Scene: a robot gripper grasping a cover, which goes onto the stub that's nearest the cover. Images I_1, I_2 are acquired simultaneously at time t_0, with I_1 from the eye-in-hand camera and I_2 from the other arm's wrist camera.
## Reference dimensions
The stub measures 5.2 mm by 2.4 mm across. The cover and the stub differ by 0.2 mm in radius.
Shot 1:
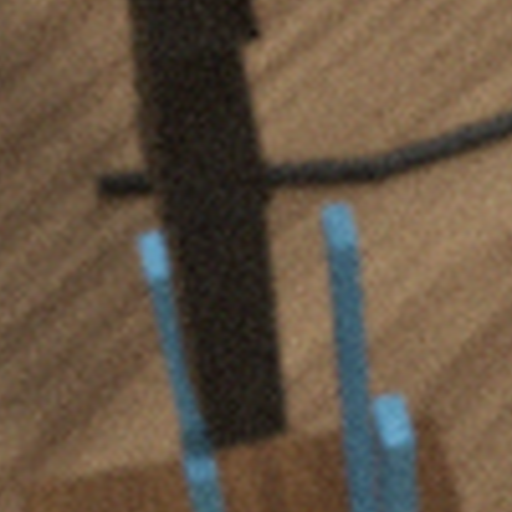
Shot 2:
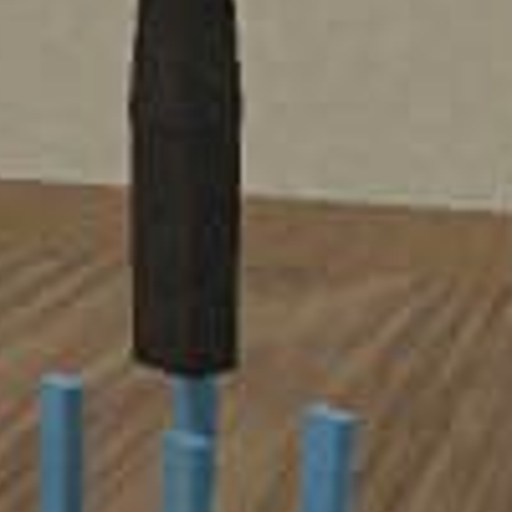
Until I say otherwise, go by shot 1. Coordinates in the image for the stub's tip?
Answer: (197, 454)
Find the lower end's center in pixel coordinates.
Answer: (236, 404)
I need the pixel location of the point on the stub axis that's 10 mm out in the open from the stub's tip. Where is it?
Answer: (179, 370)
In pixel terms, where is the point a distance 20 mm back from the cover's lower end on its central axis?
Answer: (211, 218)
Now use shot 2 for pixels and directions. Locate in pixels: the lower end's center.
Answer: (184, 366)
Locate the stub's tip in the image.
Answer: (195, 359)
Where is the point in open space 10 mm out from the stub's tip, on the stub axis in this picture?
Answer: (197, 262)
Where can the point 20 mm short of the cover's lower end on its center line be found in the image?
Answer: (185, 161)
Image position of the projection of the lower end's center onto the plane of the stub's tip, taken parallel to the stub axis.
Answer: (184, 373)
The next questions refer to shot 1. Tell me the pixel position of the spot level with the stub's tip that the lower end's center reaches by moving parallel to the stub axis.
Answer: (237, 409)
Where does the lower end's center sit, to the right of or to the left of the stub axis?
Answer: right
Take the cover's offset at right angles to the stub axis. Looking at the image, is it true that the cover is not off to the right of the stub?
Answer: No
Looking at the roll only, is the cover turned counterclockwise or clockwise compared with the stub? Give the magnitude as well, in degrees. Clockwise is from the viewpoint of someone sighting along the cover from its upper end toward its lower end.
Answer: 6° counterclockwise
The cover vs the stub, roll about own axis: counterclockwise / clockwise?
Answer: counterclockwise
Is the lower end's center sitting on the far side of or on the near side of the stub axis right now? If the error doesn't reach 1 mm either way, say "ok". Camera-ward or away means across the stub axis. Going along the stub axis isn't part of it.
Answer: far side
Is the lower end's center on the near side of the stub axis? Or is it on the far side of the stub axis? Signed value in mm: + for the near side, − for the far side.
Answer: -4.0
